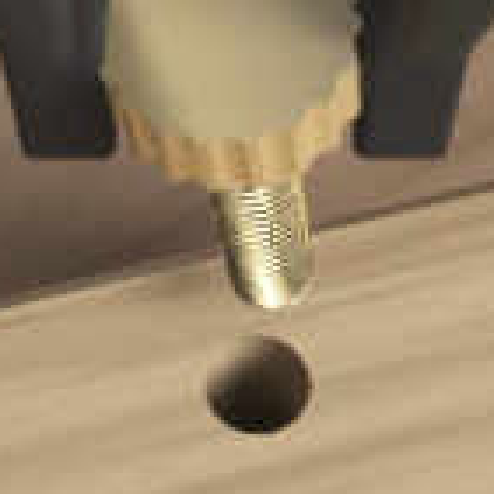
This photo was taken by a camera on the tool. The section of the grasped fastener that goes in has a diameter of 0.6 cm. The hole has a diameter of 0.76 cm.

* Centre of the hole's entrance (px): (257, 384)
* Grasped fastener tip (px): (270, 273)
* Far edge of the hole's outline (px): (261, 335)
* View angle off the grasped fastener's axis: 27°
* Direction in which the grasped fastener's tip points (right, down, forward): [0.10, 0.48, 0.87]
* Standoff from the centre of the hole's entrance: 4.9 mm
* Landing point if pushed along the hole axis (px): (267, 303)
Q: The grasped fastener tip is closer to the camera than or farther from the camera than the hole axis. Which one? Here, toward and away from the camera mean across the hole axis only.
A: Farther
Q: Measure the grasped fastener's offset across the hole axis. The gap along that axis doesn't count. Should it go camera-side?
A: Yes.
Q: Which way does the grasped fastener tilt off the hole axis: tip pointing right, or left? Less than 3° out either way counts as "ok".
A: Right
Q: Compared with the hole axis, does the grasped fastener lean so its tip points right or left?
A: Right
